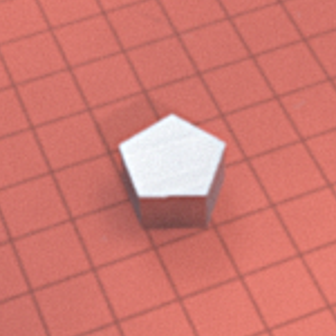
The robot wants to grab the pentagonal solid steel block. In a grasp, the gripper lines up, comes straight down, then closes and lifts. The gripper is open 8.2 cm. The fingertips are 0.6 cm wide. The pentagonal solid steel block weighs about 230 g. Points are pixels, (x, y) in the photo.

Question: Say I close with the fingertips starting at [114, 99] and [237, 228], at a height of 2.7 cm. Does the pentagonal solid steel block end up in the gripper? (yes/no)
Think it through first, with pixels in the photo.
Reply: Way in: clear.
Between the pads: nothing. They close 0.3 cm short of it.
Answer: no
